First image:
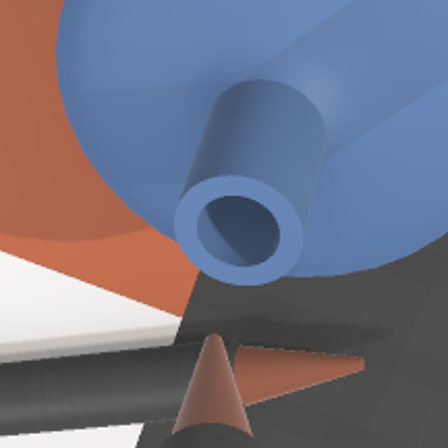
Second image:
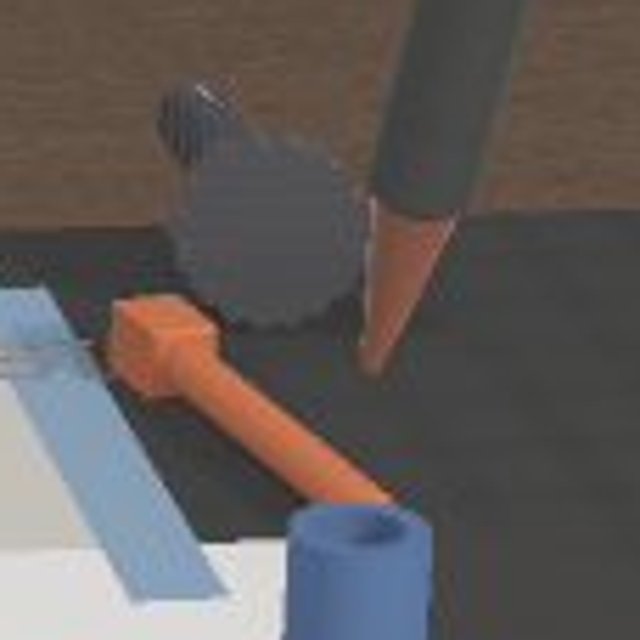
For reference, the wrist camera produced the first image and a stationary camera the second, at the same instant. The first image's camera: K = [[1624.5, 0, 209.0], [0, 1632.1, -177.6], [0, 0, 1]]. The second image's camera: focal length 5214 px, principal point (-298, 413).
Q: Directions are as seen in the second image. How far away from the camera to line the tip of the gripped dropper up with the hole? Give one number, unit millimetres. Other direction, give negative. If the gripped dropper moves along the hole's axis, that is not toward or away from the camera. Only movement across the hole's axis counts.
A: +0.6

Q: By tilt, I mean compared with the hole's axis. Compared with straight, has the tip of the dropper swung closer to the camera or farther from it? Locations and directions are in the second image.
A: farther

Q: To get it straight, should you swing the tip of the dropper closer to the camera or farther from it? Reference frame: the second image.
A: closer

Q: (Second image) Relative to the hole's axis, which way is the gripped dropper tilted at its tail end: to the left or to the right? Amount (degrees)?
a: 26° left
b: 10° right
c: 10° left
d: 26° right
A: b

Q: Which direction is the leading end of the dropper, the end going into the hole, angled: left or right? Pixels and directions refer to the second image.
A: left
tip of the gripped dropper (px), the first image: (213, 341)
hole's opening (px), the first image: (238, 231)
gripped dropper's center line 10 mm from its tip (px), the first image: (212, 412)
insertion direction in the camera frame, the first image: [0.19, -0.38, 0.91]
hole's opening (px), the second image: (360, 528)
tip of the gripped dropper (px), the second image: (370, 368)
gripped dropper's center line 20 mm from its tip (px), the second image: (425, 167)
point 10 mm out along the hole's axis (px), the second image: (367, 424)
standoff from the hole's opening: 15.5 mm
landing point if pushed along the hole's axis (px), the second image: (359, 530)
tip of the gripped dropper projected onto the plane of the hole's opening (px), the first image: (243, 235)
